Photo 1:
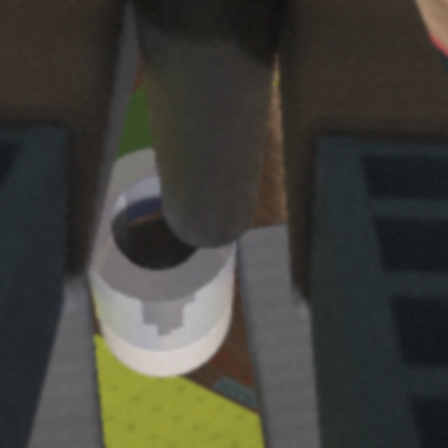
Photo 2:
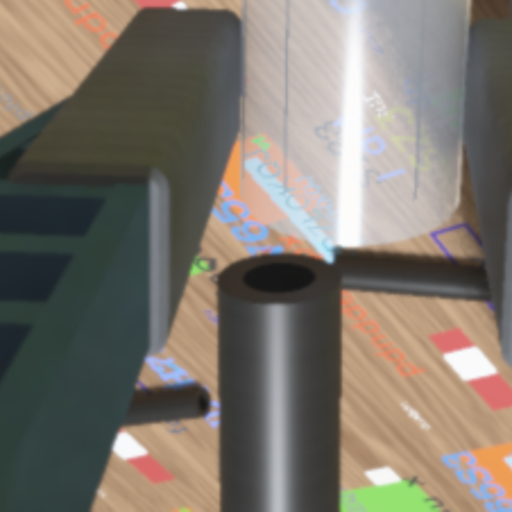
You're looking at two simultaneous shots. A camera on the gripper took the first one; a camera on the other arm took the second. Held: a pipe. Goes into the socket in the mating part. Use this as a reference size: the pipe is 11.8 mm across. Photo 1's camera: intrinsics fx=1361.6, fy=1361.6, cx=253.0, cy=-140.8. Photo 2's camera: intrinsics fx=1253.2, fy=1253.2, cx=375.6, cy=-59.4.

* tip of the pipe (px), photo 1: (209, 200)
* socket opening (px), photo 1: (158, 222)
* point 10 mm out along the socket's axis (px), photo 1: (157, 195)
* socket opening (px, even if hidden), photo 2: (350, 189)
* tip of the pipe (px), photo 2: (279, 277)
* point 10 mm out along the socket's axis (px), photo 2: (347, 284)
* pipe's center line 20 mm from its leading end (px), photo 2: (280, 472)
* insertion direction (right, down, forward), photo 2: [0.03, -0.96, -0.28]
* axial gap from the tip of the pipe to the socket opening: 0.0088 m
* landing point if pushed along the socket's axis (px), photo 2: (280, 193)
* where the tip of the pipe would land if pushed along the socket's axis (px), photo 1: (209, 224)
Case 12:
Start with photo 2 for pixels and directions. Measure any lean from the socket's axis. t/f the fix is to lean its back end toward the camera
false
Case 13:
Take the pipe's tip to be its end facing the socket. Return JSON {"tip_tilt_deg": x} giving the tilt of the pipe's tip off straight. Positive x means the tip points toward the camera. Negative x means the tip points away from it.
{"tip_tilt_deg": -7}
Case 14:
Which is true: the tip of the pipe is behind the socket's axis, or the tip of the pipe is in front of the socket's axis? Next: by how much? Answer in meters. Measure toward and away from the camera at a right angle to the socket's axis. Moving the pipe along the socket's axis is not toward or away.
in front, 0.0008 m
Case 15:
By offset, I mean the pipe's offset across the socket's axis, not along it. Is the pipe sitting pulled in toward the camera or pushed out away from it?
Pulled in toward the camera, 0.8 mm.
